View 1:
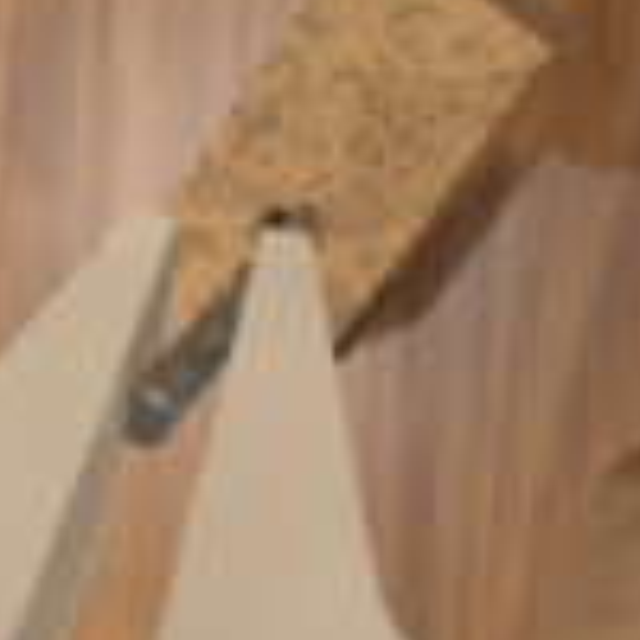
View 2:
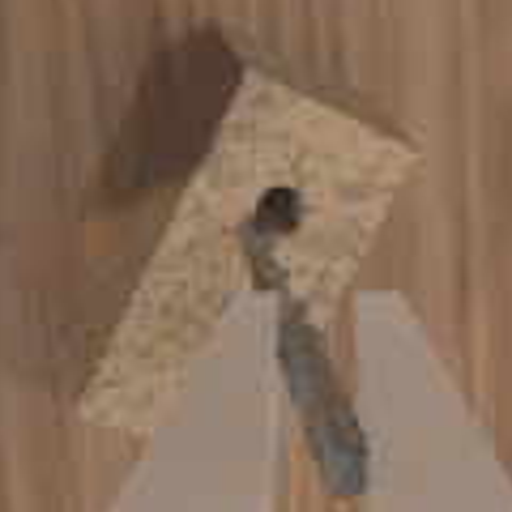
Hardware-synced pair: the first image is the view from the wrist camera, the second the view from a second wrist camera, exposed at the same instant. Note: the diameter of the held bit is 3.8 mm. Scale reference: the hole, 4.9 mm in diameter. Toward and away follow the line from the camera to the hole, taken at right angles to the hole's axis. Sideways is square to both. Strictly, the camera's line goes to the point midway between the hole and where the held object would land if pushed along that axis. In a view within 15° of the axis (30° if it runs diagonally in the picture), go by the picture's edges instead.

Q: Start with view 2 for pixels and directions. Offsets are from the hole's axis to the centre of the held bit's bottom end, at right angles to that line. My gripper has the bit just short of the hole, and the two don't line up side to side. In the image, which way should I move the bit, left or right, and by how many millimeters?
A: Right, 3 mm
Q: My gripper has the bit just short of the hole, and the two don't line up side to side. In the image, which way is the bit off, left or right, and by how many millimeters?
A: Left, 3 mm
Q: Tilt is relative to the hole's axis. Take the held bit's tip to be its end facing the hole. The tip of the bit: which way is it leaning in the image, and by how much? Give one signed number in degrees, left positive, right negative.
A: -2°
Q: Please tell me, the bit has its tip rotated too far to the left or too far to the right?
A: Too far to the right.
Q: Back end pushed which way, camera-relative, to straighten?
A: Away from the camera.
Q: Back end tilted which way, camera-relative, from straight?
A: Toward the camera.
